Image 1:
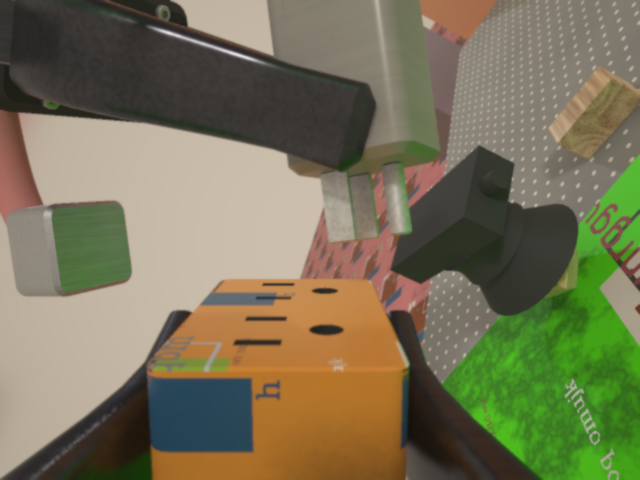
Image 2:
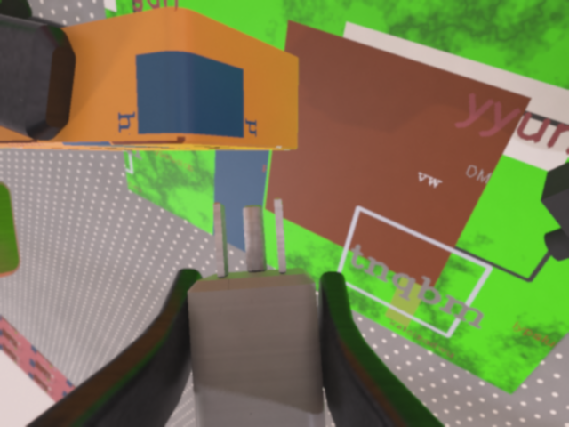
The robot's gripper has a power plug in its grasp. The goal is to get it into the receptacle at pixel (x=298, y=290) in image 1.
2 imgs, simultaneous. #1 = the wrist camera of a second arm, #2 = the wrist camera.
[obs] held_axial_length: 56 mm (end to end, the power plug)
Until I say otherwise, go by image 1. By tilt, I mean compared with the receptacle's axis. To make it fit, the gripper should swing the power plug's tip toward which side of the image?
Left
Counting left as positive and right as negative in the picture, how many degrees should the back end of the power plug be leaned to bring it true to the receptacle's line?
-8°
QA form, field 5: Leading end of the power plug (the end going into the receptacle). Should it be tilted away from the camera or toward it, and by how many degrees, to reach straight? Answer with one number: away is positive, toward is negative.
9°
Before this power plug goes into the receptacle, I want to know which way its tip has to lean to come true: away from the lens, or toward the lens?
Away from the lens
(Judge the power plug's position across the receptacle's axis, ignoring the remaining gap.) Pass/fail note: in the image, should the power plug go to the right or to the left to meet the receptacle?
To the left
